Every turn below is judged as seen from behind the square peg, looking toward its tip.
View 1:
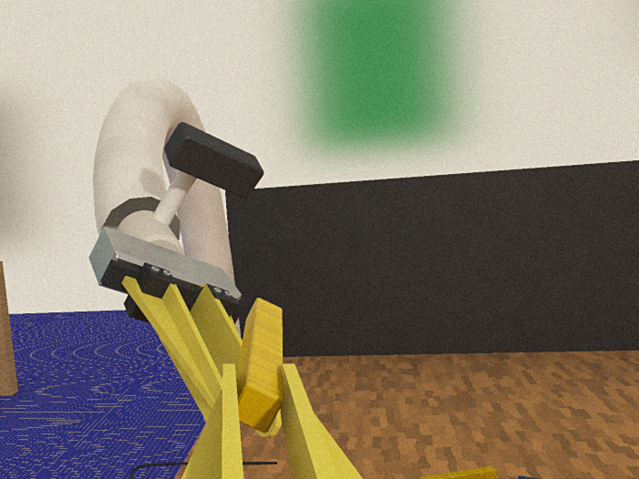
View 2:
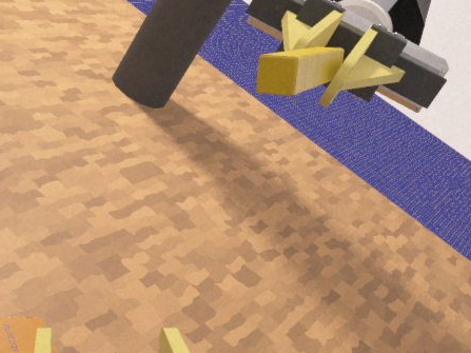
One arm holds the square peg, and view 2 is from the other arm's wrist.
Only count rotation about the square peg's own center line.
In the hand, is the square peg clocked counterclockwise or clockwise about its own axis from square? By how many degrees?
clockwise, 25°
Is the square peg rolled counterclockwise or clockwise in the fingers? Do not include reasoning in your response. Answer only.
clockwise
